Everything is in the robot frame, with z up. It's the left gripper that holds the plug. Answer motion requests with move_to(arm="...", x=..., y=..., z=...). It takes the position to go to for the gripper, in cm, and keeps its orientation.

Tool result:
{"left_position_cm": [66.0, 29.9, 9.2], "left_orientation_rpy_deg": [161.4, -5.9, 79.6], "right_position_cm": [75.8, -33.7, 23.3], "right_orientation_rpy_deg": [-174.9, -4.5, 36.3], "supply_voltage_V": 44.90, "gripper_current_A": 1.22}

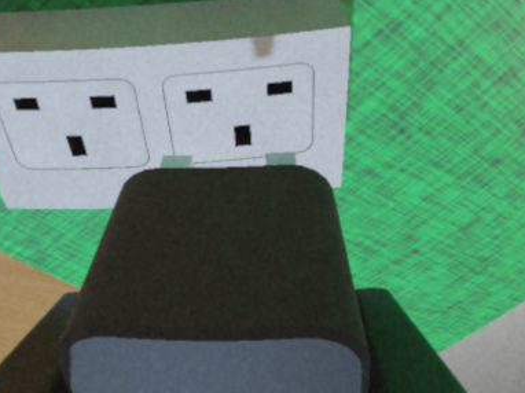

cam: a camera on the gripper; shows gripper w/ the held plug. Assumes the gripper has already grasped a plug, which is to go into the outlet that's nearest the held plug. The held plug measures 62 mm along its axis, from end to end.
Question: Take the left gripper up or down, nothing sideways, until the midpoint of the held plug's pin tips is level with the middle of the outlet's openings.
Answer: move_to(arm="left", x=66.0, y=29.9, z=5.5)
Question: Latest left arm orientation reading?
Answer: [161.4, -5.9, 79.6]
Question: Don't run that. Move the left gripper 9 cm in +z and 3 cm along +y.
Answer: move_to(arm="left", x=66.0, y=32.9, z=18.2)
